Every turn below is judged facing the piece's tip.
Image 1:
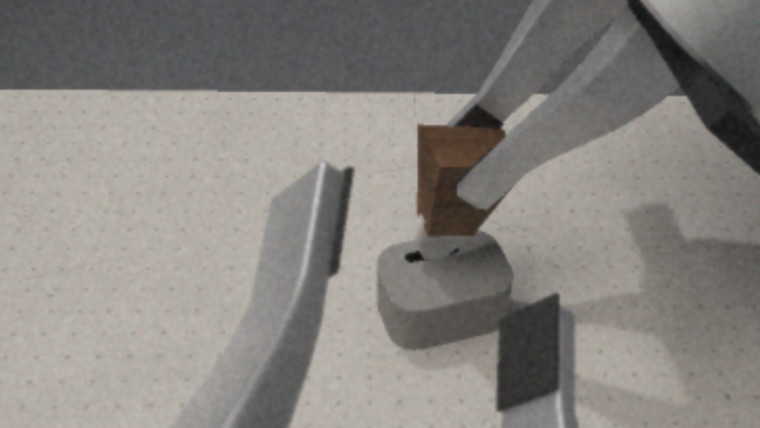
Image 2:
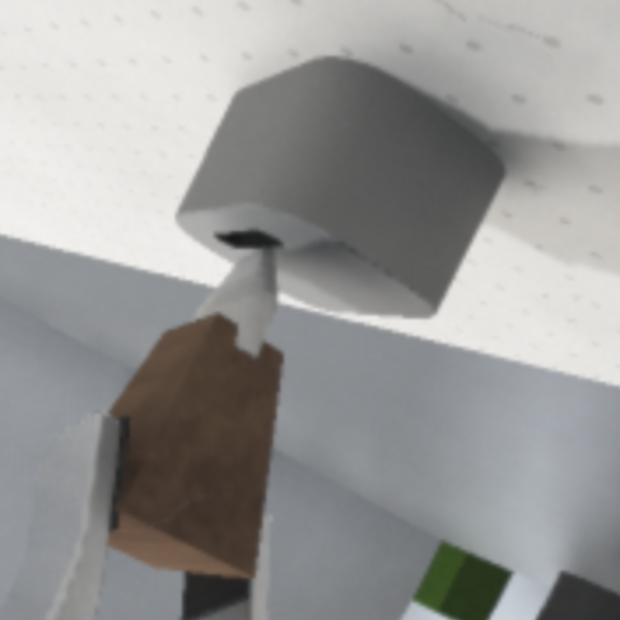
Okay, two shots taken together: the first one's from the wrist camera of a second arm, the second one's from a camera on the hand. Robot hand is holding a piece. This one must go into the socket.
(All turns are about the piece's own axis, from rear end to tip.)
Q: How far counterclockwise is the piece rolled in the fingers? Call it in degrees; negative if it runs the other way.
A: -10
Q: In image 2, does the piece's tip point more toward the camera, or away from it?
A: Away
